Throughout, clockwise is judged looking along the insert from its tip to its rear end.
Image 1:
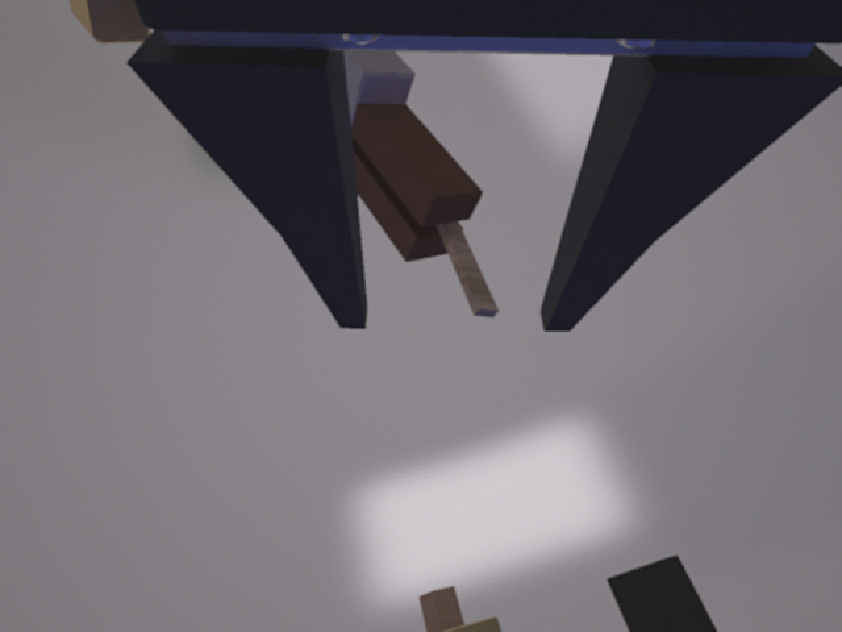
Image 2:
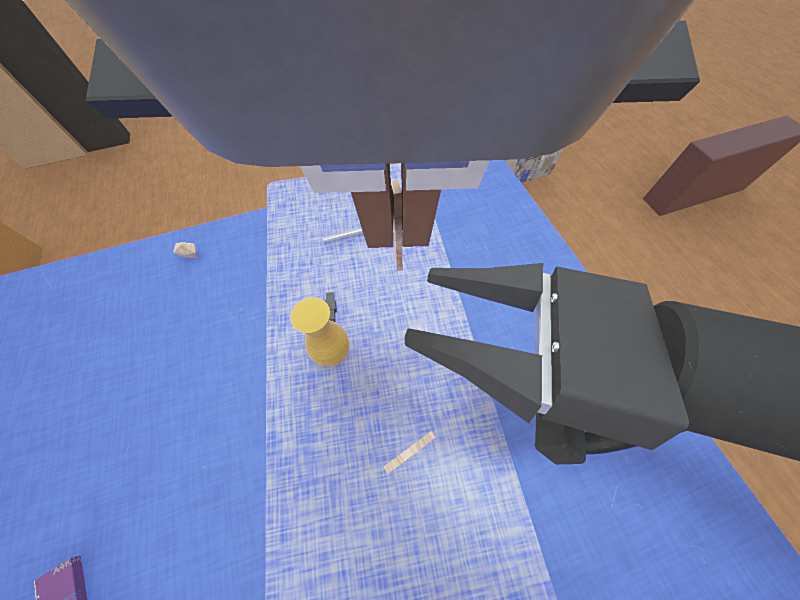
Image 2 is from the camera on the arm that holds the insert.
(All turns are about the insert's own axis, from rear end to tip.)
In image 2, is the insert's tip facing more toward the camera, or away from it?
Away
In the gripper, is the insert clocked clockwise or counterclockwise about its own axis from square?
Clockwise
